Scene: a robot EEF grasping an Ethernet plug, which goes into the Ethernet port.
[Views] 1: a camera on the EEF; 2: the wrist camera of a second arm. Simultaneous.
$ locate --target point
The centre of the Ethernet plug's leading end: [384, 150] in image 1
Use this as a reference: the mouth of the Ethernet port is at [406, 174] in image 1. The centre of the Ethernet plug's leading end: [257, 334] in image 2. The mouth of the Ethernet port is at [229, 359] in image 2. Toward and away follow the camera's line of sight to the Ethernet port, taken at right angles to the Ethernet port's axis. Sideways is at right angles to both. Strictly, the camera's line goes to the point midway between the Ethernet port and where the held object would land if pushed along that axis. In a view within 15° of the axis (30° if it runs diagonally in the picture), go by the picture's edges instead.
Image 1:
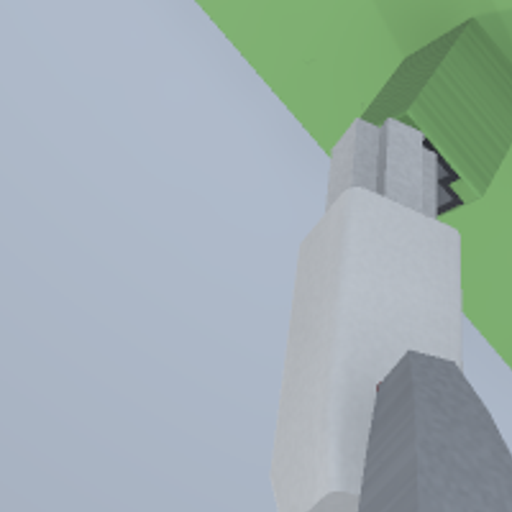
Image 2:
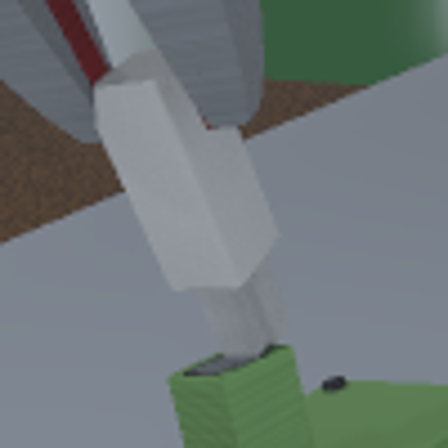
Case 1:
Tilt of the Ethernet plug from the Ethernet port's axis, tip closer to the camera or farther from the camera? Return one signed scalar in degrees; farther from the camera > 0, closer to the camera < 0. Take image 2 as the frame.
20
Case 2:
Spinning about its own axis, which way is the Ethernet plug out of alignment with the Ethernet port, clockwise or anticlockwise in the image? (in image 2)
It's out anticlockwise.
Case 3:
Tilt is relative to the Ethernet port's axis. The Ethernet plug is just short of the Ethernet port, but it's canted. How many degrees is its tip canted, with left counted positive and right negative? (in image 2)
-8°
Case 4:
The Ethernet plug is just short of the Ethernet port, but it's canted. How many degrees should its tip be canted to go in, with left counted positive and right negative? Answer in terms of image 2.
+8°
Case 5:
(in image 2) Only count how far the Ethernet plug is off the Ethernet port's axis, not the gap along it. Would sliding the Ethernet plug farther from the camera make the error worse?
Yes
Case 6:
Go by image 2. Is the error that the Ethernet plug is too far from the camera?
Yes
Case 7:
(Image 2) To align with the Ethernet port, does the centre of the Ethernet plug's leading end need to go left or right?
Left
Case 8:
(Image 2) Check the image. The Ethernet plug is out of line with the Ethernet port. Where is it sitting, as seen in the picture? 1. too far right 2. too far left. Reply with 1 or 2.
1
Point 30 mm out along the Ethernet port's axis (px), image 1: [304, 332]
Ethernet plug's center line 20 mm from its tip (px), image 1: [377, 272]
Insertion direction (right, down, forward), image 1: [0.44, -0.49, 0.76]
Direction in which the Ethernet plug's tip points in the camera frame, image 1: [0.09, -0.61, 0.79]
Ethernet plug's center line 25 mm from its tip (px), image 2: [205, 212]
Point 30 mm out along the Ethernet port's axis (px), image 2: [187, 185]
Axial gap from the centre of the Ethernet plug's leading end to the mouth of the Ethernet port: 0.0024 m
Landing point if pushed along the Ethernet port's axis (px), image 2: [261, 348]
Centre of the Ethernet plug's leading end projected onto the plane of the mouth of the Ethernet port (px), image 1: [391, 139]
